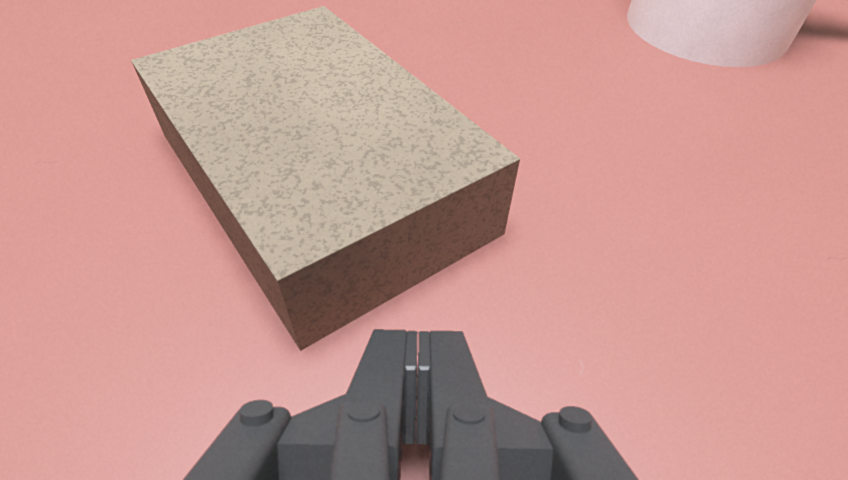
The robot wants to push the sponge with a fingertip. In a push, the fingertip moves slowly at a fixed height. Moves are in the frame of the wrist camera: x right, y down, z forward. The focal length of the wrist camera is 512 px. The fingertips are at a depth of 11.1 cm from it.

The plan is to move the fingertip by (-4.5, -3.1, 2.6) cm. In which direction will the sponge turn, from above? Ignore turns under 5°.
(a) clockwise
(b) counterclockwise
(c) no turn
a

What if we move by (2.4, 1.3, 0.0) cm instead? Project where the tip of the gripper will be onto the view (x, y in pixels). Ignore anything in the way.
(529, 423)

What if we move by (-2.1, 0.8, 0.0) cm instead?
(322, 402)

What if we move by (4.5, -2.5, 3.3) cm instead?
(580, 246)

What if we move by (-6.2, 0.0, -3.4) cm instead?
(4, 418)
